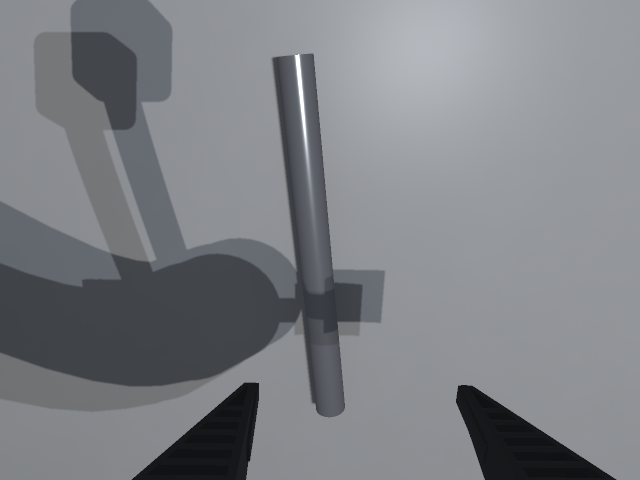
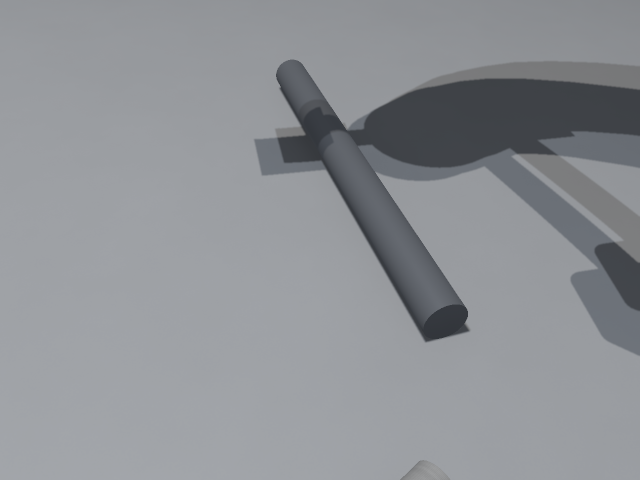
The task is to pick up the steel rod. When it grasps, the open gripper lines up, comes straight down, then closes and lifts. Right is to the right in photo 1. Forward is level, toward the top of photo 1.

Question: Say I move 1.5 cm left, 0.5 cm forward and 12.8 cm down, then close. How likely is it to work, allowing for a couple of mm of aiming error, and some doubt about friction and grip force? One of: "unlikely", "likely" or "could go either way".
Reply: likely

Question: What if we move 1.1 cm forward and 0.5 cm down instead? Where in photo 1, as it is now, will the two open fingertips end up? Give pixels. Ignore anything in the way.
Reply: (258, 355) and (455, 358)

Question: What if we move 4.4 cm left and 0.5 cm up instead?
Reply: (127, 402) and (334, 404)
